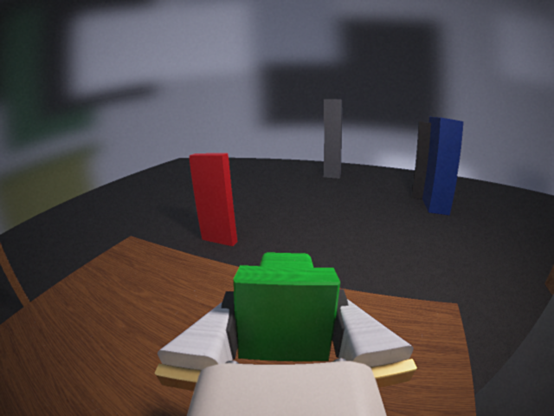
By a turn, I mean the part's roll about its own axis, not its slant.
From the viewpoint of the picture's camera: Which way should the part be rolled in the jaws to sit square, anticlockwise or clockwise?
Anticlockwise
